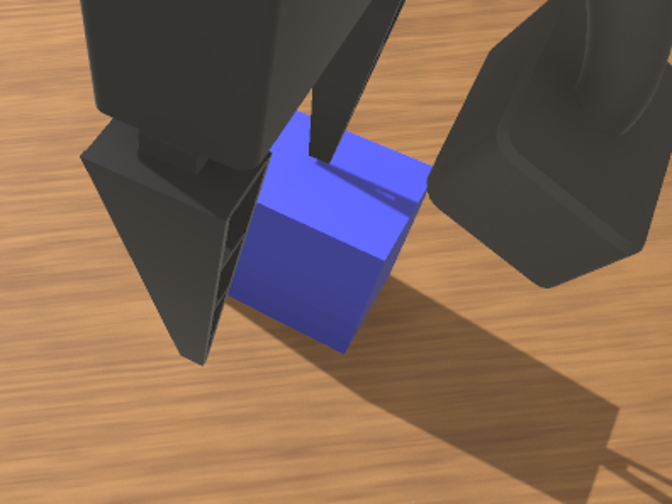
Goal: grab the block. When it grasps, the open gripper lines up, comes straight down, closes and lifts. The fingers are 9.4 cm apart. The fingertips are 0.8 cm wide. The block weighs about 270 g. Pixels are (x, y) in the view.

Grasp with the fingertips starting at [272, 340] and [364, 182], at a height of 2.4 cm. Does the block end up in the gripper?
Yes.
